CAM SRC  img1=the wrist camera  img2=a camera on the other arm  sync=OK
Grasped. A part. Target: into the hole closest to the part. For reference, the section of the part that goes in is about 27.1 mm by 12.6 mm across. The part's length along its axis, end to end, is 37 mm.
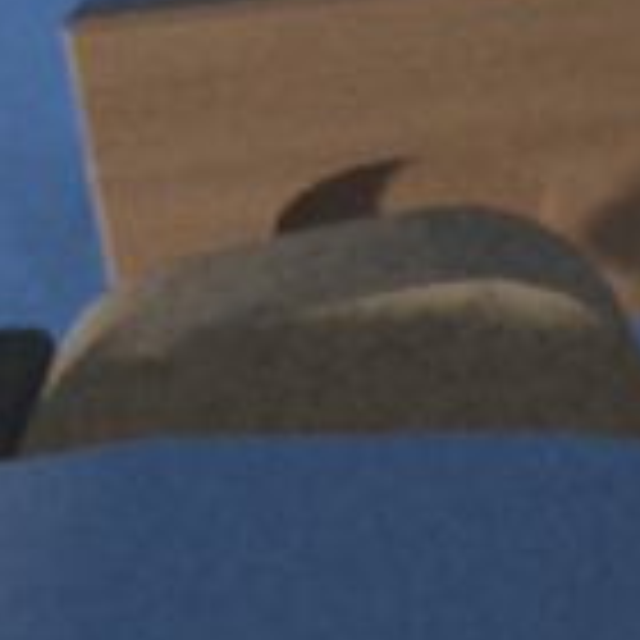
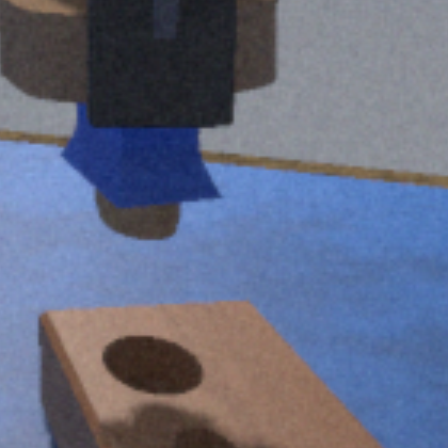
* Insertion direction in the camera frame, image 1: [0.02, -0.31, 0.95]
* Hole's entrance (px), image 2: [152, 363]
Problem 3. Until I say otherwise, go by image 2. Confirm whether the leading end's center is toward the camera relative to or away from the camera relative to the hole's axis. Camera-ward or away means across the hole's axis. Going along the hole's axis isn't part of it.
Away
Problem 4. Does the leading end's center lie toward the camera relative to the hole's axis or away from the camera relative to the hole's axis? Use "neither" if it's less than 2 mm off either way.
Away
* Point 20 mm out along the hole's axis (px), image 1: [423, 301]
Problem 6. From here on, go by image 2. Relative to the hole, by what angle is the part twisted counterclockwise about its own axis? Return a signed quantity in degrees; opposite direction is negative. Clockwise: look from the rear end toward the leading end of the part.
5
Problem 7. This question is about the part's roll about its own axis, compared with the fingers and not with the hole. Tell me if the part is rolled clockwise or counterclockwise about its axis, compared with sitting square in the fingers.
Counterclockwise
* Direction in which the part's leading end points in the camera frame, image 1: [-0.01, -0.34, 0.94]
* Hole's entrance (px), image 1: [413, 227]
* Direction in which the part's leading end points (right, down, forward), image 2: [0.03, 0.94, 0.35]
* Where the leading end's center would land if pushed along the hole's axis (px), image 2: [136, 350]
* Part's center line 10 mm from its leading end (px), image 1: [350, 384]
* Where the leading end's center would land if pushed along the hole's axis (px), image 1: [346, 245]
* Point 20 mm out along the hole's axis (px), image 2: [153, 245]
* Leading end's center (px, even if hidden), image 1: [346, 332]
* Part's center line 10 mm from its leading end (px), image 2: [136, 161]
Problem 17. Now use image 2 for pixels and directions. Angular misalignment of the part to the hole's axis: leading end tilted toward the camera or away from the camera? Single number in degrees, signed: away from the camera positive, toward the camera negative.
2
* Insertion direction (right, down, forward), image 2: [0.00, 0.95, 0.32]
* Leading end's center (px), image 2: [137, 220]
